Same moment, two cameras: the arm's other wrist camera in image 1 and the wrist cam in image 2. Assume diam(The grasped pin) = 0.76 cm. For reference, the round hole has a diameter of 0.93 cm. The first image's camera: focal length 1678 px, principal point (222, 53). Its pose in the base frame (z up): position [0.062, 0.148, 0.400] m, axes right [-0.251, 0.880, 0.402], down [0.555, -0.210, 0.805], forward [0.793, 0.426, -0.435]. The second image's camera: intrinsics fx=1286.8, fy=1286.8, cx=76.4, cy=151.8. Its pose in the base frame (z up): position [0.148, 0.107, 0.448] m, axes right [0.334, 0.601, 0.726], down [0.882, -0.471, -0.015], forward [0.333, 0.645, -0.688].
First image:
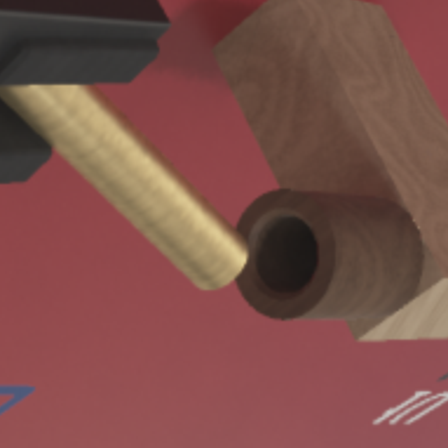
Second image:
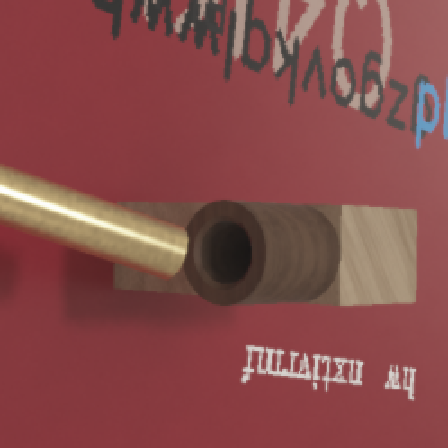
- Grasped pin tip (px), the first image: (220, 262)
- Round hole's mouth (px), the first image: (282, 254)
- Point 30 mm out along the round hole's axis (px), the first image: (112, 248)
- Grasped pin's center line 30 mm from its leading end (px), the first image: (66, 108)
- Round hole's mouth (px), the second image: (222, 252)
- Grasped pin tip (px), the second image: (175, 254)
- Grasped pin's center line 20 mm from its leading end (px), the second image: (45, 209)
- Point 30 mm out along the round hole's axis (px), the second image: (81, 251)
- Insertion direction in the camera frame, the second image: [0.69, 0.06, 0.72]
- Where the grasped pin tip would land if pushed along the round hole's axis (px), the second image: (229, 254)
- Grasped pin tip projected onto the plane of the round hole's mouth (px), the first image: (285, 263)
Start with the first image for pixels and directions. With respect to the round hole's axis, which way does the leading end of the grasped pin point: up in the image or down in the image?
Down
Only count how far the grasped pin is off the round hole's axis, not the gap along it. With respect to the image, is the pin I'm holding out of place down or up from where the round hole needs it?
down
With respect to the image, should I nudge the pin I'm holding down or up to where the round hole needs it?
up
